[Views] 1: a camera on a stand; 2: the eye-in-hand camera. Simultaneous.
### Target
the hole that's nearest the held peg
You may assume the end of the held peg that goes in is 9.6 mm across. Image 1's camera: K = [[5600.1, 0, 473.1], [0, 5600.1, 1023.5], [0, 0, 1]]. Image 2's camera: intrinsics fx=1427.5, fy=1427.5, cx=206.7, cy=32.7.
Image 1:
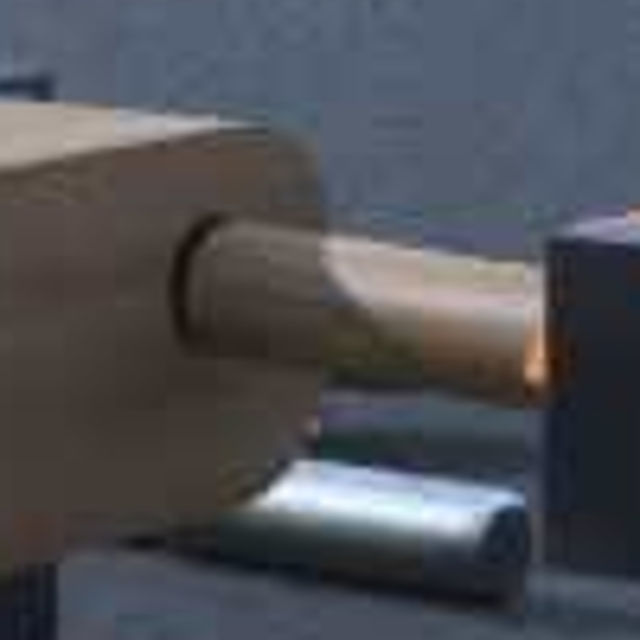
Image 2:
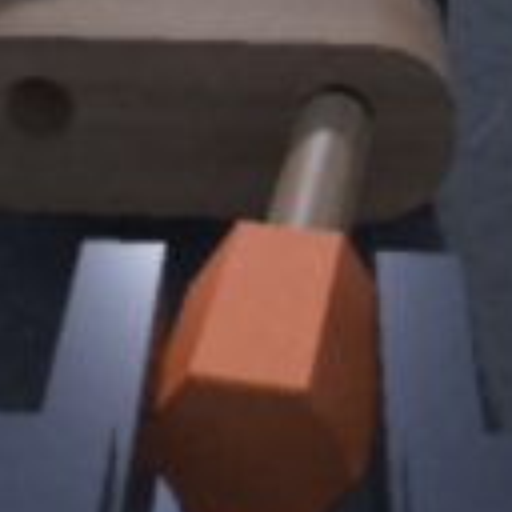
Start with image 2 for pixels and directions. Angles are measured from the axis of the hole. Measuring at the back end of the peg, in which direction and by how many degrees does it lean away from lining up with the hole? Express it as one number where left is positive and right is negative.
+8°
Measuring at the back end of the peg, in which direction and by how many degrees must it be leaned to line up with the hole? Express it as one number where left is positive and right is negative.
-8°
